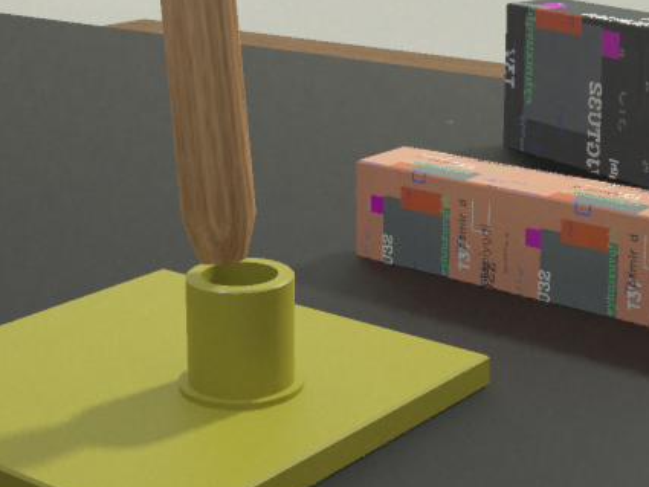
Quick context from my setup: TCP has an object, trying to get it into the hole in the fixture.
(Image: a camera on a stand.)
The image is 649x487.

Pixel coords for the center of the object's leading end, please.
(222, 260)

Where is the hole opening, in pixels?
(239, 273)

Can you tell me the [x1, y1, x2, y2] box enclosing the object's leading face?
[199, 255, 246, 264]

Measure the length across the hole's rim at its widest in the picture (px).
77

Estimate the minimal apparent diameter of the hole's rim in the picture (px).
24

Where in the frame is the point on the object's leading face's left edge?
(199, 262)

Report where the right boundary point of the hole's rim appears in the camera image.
(278, 272)

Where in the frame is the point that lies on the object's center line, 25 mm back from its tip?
(211, 140)

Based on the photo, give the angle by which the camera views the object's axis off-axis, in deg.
79

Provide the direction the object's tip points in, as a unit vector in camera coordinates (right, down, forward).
[0.08, 0.99, 0.10]

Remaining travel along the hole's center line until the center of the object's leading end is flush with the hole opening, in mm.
3.3 mm

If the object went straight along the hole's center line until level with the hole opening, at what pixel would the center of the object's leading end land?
(223, 275)

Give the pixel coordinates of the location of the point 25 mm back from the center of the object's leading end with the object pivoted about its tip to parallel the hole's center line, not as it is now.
(220, 142)

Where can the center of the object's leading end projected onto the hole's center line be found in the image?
(239, 258)

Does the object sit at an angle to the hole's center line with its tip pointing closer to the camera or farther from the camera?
Closer

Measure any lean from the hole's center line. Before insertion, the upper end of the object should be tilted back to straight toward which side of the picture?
Right

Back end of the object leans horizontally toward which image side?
Left

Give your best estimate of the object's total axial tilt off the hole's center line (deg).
8
